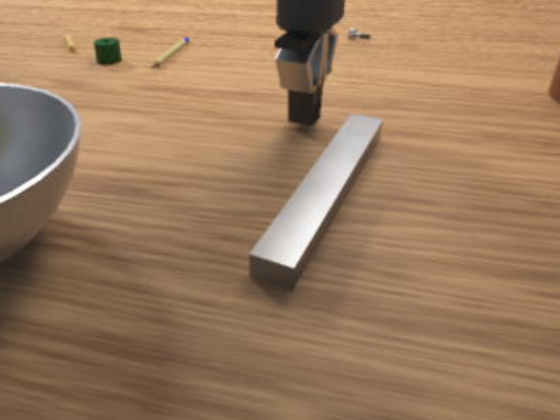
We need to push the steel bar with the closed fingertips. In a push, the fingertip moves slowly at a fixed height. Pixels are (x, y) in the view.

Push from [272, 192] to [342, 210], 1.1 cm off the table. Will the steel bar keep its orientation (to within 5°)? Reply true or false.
false
